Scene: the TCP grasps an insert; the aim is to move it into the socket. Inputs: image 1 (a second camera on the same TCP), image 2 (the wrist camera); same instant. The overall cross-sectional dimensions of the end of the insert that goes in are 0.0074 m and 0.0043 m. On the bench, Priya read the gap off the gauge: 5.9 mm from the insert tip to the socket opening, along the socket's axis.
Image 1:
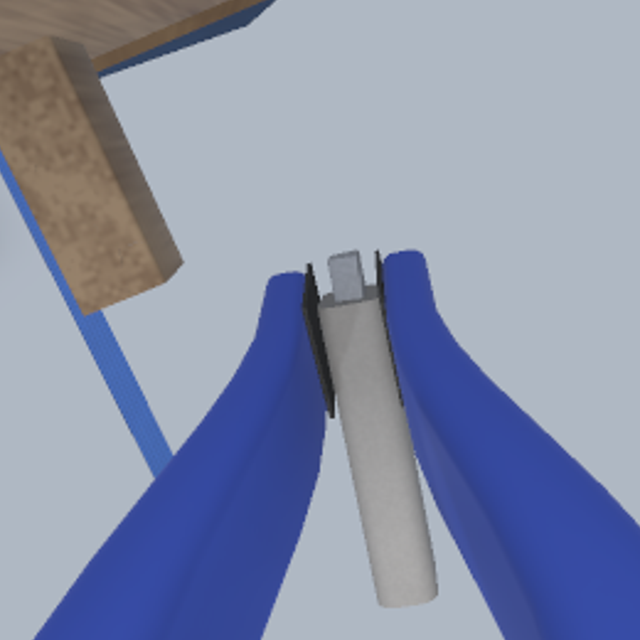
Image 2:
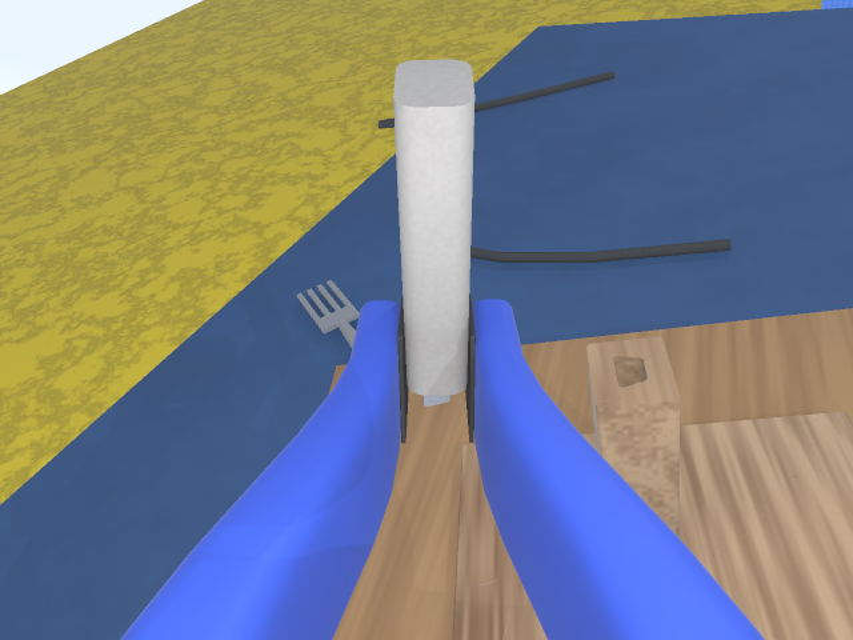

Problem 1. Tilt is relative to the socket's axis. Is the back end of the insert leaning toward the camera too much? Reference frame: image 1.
Yes
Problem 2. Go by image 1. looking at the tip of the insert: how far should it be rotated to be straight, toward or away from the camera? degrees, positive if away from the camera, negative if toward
-2°
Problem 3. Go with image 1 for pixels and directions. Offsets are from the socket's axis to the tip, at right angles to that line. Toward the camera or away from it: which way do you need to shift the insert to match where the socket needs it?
Away
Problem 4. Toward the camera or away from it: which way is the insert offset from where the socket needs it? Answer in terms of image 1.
Toward
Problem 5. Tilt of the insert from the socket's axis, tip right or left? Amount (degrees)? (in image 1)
11 degrees right
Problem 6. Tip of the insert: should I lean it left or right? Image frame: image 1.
Left.
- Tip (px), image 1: (342, 255)
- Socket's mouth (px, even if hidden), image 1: (136, 288)
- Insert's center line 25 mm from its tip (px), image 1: (376, 422)
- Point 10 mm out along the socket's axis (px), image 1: (165, 347)
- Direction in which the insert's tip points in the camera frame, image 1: [-0.19, -0.97, -0.17]
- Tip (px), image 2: (437, 390)
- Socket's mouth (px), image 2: (630, 370)
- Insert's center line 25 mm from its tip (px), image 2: (435, 262)
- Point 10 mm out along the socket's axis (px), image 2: (627, 321)
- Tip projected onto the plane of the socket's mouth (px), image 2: (444, 416)
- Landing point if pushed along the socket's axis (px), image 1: (327, 216)
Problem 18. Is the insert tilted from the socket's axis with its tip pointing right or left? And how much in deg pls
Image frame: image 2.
11 degrees left
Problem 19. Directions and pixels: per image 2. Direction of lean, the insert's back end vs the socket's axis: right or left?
Right
